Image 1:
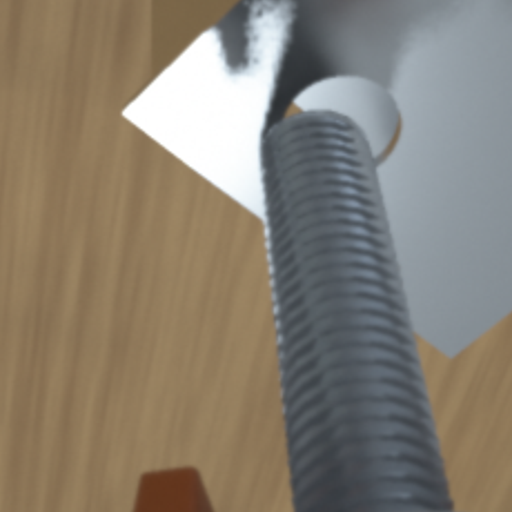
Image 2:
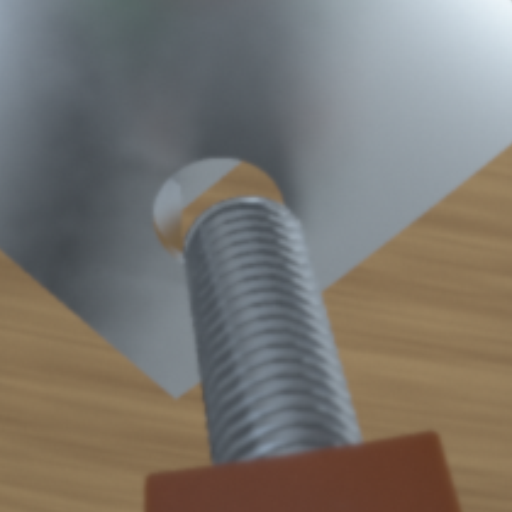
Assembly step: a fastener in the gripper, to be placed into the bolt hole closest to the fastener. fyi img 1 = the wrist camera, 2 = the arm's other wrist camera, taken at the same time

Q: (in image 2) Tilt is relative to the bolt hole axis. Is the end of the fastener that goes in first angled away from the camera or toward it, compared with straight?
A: toward
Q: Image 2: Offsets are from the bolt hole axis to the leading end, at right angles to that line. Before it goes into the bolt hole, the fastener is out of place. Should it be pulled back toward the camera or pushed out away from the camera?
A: Pulled back
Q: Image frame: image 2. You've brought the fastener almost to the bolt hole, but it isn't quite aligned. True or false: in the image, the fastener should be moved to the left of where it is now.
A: True
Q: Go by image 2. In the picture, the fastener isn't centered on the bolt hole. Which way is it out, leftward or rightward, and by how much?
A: Rightward, 2.8 mm
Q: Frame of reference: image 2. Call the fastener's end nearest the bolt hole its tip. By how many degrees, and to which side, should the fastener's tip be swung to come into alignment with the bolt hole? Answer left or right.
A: 3 degrees, right
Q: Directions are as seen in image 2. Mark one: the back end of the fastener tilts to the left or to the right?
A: right
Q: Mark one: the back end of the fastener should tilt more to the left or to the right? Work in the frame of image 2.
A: left
